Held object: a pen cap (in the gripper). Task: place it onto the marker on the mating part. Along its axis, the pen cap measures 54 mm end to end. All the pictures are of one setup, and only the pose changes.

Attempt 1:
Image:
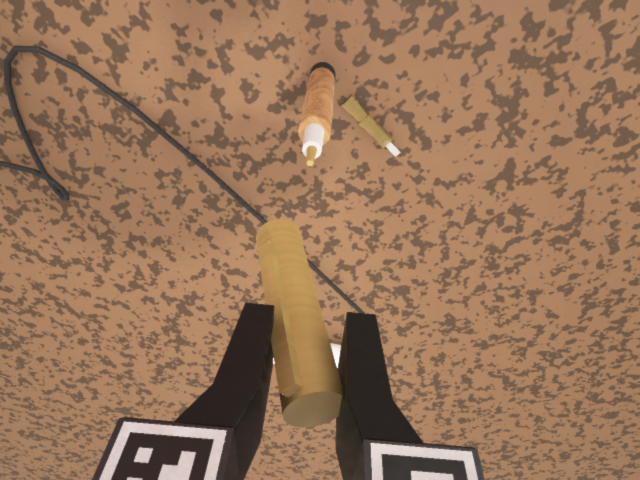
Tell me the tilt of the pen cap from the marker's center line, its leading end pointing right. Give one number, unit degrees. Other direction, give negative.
-15

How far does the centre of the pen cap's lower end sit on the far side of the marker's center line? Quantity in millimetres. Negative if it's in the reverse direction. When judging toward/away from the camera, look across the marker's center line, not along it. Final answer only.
-4.4

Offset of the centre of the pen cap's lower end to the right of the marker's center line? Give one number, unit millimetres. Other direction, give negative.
-6.2

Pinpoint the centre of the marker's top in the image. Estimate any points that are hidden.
[310, 163]

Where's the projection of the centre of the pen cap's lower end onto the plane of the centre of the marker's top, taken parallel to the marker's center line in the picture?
[295, 150]

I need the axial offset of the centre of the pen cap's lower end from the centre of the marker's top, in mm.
53.3

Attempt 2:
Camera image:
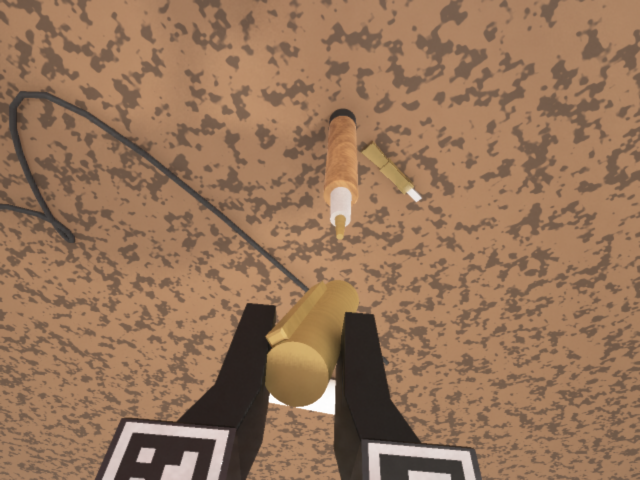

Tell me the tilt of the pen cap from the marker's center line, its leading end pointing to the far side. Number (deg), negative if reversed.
31

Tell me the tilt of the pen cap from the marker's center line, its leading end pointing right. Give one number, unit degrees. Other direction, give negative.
8

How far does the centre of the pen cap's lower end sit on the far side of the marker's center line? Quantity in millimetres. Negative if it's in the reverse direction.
-0.2

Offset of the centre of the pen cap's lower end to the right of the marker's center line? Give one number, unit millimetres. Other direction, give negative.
0.0

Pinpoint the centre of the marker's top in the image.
[339, 236]

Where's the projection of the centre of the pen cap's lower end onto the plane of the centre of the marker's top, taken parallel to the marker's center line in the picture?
[340, 236]

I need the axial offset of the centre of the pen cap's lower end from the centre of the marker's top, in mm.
31.7

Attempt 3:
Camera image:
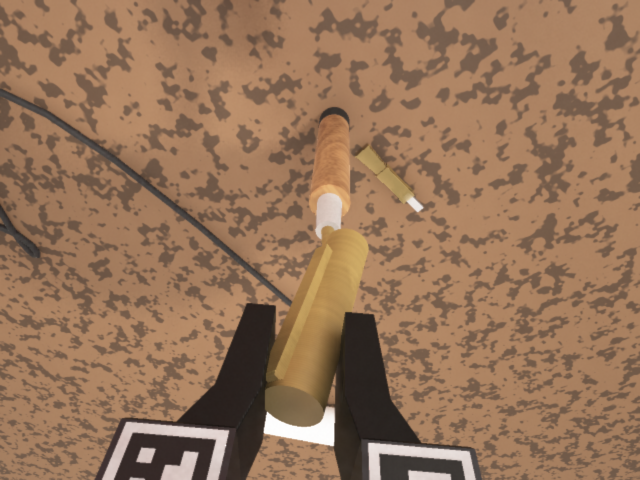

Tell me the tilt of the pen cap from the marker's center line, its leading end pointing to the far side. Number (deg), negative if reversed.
1

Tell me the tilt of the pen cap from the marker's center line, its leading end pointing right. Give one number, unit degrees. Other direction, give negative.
11

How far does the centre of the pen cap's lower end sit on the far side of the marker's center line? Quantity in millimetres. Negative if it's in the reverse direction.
-3.6

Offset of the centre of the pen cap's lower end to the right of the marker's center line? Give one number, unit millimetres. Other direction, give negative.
5.9

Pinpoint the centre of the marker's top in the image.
[326, 252]

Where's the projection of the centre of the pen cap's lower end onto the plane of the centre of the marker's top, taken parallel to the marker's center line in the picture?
[347, 243]

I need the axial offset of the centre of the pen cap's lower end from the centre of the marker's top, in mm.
1.3

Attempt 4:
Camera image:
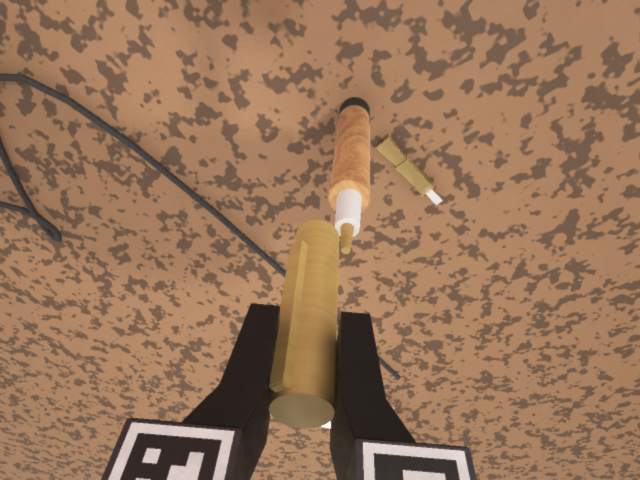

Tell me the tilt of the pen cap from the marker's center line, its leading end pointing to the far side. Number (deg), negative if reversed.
0

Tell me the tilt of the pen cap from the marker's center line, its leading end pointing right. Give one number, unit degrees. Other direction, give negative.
-2

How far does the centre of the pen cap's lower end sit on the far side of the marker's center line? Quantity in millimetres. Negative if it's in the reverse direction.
-4.8

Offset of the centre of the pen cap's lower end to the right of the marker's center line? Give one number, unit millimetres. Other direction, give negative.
-8.5

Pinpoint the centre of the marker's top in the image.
[345, 250]

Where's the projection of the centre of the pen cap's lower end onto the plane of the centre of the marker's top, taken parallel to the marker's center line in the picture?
[318, 234]

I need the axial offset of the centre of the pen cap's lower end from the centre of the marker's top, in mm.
1.0

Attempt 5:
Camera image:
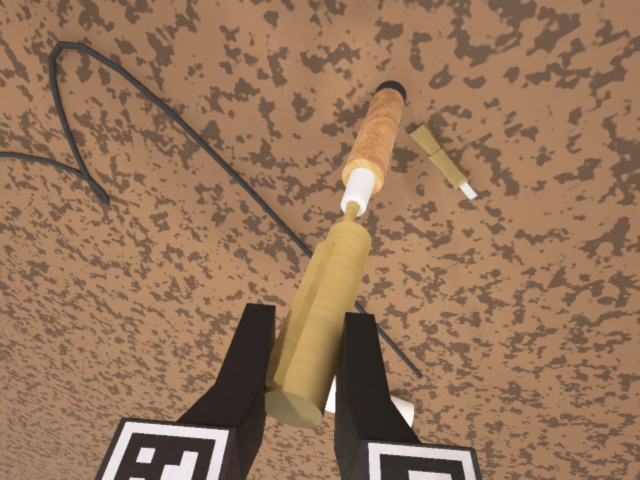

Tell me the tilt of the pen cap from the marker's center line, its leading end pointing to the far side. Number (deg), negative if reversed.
0

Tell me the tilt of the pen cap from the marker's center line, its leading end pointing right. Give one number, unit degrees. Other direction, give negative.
1

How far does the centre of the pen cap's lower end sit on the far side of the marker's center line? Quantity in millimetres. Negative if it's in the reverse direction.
0.1

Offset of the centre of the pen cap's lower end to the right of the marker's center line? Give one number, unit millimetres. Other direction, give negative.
2.0

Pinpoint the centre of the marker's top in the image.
[346, 227]

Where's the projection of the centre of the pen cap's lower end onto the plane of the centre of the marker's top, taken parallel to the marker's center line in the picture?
[352, 230]

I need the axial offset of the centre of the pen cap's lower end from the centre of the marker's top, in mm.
4.1

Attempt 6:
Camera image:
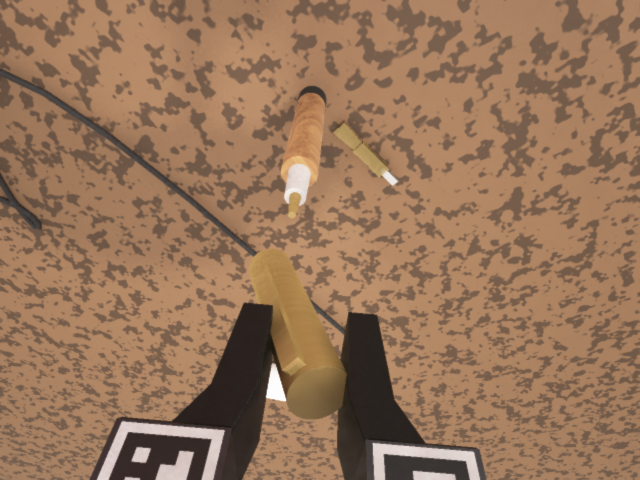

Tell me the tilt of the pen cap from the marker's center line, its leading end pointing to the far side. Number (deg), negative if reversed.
19

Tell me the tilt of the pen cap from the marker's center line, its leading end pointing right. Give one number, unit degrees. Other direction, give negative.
-15

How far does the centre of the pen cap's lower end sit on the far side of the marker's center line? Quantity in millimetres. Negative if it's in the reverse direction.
2.5

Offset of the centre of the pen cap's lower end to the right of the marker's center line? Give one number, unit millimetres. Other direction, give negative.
-3.7

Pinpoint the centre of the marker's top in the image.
[292, 215]

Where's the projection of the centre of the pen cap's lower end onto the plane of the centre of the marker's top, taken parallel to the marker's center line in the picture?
[280, 219]

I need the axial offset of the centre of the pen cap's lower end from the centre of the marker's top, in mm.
24.6

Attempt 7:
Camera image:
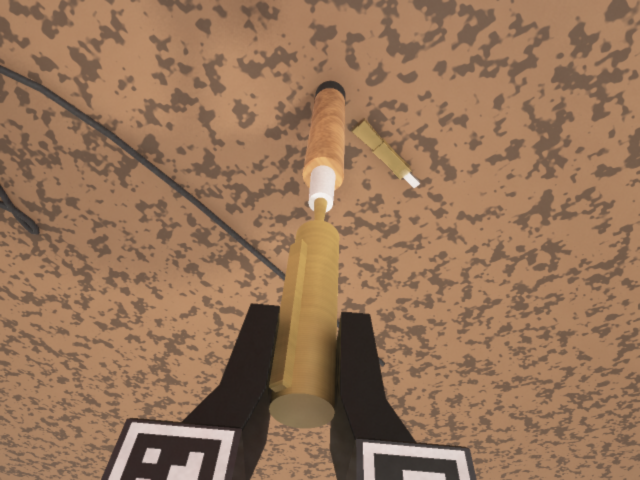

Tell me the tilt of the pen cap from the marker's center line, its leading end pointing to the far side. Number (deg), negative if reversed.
0

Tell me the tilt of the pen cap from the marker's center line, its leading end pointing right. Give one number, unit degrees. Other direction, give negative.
0

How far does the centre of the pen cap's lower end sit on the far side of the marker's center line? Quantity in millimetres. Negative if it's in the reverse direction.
0.0

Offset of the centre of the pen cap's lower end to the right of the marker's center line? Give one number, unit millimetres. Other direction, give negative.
0.0

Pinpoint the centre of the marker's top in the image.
[318, 223]

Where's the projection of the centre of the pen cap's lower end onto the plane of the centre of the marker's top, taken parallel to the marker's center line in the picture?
[318, 223]

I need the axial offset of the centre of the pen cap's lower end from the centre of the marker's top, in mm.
6.5
